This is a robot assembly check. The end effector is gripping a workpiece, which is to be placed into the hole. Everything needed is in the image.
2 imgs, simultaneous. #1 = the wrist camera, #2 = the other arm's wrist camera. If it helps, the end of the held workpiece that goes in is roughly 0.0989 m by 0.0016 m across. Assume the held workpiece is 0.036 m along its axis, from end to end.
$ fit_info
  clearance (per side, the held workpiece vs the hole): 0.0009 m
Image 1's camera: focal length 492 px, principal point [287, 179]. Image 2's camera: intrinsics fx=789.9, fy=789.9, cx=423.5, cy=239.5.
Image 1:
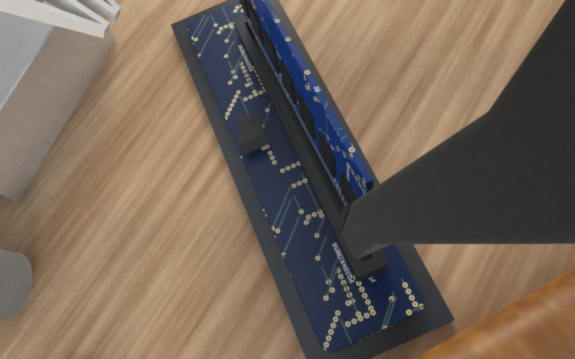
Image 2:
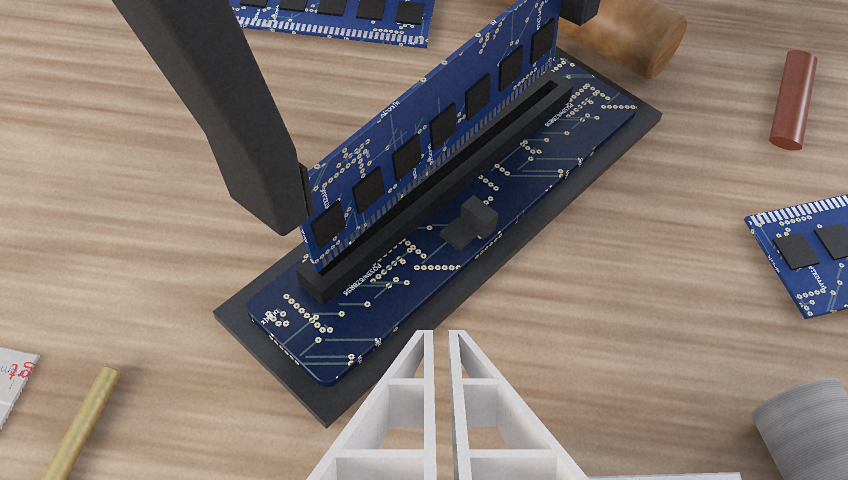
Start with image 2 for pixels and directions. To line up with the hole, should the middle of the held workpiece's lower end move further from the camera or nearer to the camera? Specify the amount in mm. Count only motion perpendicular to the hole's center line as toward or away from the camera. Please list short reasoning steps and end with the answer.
Image 2: bottom at [443, 159], hole at [447, 168]
Image 1: bottom at [298, 113], hole at [300, 125]
Let g be the gap along the axis, d the offset away from image 2's camera, and s the offset to the right in image 2
s ≈ -1.5 mm
In image 2 it looks 2.5 mm out along the axis: 0.64 g + 0.77 d = 2.5
In image 1 it looks 4.1 mm out along the axis: 0.5 g - 0.56 d - 0.66 s = 4.1
Solving: g = 5.1 mm, d = -1.0 mm
=> further, 1.0 mm
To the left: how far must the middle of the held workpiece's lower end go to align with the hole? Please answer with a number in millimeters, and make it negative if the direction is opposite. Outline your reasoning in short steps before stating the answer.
Bottom at [443, 159], hole at [447, 168]
Gap along the axis ≈ 5.1 mm
Pushed straight in, it lands at [442, 170]
Its miss has a component of 5.1 px to the left
Scale that way ≈ 3.45 px/mm
Offset = 5.1 / 3.45 = 1.5 mm
=> -1.5
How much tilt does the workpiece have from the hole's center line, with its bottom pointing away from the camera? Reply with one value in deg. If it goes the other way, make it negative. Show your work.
If it were straight, the workpiece would be seen about 40° from end-on
It's seen about 39° from end-on
Its top leans 40 - 39 = 1° nearer to the camera, so its bottom points further from the camera
=> 1
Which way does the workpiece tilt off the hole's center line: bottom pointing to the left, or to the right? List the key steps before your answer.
Bottom at [443, 159]
30 mm back along its center line: [438, 84]
If it were straight, that would be at [450, 82]
The difference has a component of 11.3 px to the left
At about 3.96 px/mm, that's 11.3 / 3.96 = 2.9 mm
Its top leans asin(2.9 / 30) = 6° that way, so its bottom points to the right
=> right
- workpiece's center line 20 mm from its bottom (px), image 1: [291, 72]
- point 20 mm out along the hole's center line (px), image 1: [292, 92]
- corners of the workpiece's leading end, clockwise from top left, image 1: [247, 22], [251, 21], [365, 232], [360, 235]
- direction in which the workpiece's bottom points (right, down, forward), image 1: [0.12, 0.47, 0.87]
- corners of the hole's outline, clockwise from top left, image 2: [316, 266], [548, 81], [557, 86], [325, 274]
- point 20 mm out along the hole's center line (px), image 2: [452, 121]
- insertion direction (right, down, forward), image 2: [-0.04, 0.56, 0.83]
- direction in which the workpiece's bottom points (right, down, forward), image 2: [0.06, 0.55, 0.84]
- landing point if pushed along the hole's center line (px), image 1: [300, 120]
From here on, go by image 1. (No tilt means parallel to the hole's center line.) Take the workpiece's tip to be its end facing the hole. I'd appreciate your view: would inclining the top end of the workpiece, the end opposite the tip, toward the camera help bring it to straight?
Yes
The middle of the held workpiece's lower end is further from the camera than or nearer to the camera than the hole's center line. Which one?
further
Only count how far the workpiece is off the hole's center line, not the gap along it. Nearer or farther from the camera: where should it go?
nearer
